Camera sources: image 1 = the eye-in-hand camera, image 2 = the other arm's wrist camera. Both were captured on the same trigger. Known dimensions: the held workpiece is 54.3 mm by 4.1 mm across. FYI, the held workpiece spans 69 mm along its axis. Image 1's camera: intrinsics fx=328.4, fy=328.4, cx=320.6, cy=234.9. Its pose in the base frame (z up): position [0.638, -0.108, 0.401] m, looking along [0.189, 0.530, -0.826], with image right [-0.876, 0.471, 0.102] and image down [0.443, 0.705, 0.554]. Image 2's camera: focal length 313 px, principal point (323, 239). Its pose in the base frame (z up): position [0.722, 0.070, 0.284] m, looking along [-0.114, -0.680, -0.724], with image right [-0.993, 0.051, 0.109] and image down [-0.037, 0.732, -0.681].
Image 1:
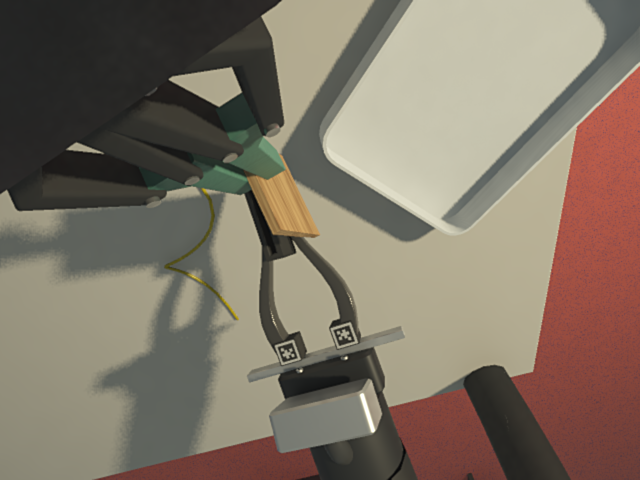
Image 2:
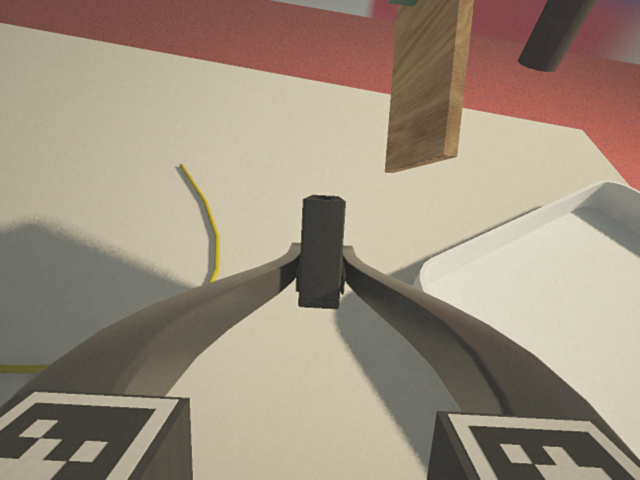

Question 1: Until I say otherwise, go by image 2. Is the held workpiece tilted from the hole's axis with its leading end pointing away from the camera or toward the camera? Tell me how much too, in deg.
toward, 2.5°
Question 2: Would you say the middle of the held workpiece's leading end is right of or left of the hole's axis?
right
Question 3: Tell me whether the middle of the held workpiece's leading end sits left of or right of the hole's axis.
right
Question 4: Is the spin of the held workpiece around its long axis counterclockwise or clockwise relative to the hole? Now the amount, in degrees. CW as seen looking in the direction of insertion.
counterclockwise, 7.1°
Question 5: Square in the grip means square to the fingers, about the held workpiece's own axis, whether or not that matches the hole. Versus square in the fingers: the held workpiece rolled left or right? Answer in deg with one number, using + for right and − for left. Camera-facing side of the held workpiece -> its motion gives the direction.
0.0
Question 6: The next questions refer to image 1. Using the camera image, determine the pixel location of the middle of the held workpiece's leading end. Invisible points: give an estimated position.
(298, 196)
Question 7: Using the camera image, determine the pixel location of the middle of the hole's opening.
(260, 214)
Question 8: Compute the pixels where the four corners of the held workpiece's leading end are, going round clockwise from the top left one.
(276, 159), (282, 156), (320, 235), (314, 238)
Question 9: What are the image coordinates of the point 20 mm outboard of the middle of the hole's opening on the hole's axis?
(247, 213)
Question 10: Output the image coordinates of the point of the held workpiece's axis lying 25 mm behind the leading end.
(284, 189)
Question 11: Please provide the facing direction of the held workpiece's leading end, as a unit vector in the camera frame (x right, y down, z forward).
[0.22, 0.03, 0.98]
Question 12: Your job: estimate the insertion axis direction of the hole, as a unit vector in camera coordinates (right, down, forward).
[0.21, -0.01, 0.98]
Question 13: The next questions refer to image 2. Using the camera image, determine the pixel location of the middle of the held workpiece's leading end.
(412, 166)
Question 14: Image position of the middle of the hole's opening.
(325, 197)
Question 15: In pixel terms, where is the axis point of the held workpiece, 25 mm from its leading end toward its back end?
(418, 95)
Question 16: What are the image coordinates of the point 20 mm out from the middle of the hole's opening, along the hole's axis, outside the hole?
(328, 141)
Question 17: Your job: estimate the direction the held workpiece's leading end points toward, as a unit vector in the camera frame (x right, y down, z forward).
[-0.06, 0.99, 0.12]
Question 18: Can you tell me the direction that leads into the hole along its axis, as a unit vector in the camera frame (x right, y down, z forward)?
[-0.06, 0.99, 0.16]
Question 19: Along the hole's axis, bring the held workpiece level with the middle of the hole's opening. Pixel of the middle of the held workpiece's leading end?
(408, 201)
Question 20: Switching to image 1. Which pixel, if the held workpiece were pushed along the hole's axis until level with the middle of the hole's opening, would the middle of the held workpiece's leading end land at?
(303, 198)
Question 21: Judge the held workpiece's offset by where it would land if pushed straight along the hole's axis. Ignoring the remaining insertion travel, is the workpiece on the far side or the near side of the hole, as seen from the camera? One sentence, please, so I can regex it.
It is on the near side.
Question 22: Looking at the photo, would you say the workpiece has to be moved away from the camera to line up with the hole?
Yes
